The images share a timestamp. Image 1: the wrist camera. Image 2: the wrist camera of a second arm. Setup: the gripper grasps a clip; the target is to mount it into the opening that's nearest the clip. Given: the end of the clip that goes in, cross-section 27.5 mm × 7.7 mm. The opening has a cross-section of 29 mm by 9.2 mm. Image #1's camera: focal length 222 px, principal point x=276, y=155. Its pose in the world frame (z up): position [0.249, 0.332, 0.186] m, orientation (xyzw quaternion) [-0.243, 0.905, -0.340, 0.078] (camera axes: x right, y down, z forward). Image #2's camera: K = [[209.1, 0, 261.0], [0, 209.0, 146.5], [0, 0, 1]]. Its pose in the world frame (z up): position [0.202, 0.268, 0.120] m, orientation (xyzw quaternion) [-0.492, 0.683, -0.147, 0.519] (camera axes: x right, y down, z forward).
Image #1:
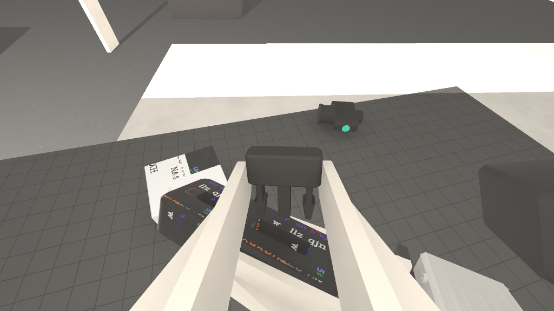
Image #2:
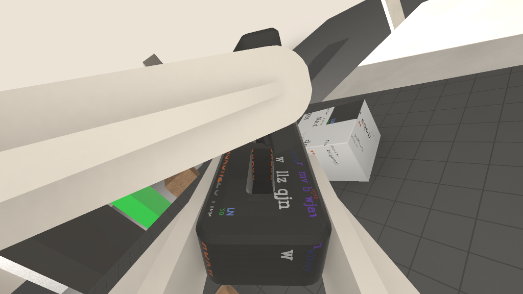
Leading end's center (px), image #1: x=284, y=212
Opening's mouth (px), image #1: x=280, y=235
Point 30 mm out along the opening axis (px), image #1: x=298, y=178
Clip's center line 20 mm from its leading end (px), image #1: x=284, y=177
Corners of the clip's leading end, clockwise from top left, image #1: x=261, y=205, x=310, y=208, x=311, y=219, x=258, y=216
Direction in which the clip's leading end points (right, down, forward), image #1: [0.03, 0.89, 0.45]
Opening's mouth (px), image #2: x=261, y=167
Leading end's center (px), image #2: x=274, y=142
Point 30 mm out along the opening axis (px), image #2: x=259, y=84
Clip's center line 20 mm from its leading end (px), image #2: x=258, y=86
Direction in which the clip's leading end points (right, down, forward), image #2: [0.27, 0.92, 0.28]
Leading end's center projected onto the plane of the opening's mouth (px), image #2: x=273, y=163
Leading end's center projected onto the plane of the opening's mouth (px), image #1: x=279, y=228

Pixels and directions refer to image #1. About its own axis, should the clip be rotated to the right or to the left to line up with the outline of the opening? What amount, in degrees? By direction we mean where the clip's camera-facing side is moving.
Left, 18.2°

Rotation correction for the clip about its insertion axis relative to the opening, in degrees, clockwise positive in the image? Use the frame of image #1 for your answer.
+18.2

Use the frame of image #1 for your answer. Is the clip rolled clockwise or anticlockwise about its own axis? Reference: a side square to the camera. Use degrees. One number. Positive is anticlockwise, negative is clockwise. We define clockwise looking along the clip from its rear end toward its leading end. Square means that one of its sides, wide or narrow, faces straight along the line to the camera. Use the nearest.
-5.8

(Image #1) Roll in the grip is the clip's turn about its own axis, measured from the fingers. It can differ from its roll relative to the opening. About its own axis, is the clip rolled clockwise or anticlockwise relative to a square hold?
Clockwise

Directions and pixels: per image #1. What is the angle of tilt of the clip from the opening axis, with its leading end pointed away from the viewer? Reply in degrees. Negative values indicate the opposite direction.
+12.3

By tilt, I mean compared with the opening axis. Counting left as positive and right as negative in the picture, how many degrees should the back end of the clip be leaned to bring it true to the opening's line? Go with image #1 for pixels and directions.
-13.8°

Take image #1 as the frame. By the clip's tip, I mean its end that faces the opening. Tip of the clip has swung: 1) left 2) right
2

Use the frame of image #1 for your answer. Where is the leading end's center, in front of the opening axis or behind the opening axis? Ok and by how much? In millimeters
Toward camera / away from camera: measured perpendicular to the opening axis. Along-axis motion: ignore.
Behind, 5 mm

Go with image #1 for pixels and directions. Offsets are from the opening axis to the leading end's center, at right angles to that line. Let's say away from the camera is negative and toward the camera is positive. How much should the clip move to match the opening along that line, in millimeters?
+5 mm

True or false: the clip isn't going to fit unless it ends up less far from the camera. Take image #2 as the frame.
True

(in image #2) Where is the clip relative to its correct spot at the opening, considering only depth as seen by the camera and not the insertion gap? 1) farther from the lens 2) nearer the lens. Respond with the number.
1

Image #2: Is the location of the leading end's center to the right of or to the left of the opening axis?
Right

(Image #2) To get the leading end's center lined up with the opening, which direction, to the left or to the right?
Left
